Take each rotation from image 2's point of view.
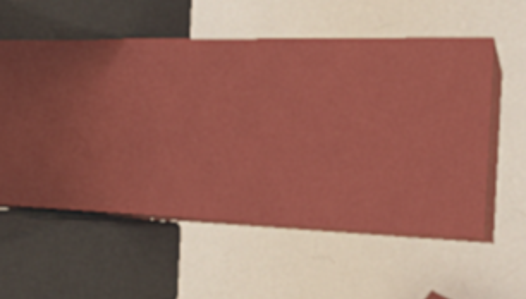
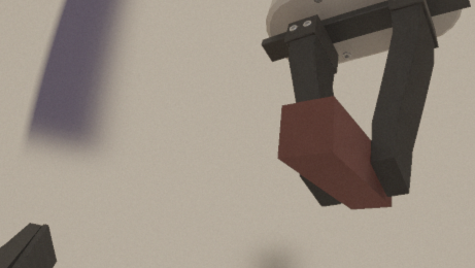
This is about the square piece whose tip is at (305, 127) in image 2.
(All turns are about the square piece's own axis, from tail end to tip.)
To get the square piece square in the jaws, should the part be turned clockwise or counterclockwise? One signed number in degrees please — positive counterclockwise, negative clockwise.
4
